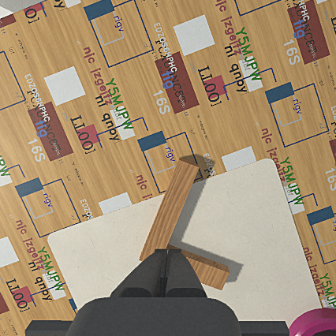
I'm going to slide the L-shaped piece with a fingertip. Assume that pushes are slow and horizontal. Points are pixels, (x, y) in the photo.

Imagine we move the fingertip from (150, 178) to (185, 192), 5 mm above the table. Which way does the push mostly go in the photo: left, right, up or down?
right

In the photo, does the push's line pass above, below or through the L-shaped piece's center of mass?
Above it

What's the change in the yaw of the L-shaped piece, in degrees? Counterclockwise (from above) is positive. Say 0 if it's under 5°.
-20
